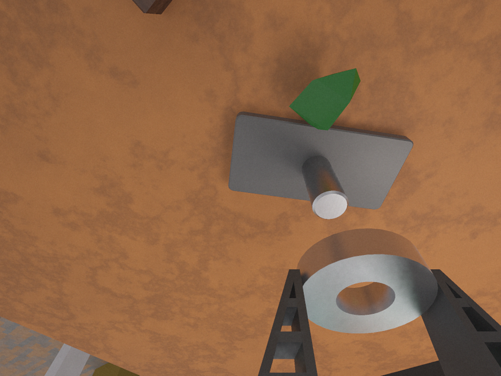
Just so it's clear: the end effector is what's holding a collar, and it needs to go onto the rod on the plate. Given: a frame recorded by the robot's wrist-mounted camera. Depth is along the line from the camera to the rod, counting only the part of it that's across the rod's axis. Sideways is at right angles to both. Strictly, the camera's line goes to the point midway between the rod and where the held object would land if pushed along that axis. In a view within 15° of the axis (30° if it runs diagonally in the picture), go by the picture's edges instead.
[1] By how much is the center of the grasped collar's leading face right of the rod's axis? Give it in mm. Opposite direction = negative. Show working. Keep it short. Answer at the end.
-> Leading end at x=355, y=272, rod at x=330, y=206
Gap along the axis ≈ 48.1 mm
Pushed straight on, it lands at x=330, y=207
Its miss has a component of 0.2 px left
Scale that way ≈ 1.7 px/mm
Offset = 0.2 / 1.7 = 0.1 mm
So: -0.1
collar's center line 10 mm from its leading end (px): x=362, y=291
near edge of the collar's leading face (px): x=340, y=231
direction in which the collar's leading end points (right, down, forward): [0.06, -0.56, 0.83]
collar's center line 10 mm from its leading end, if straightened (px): x=363, y=291
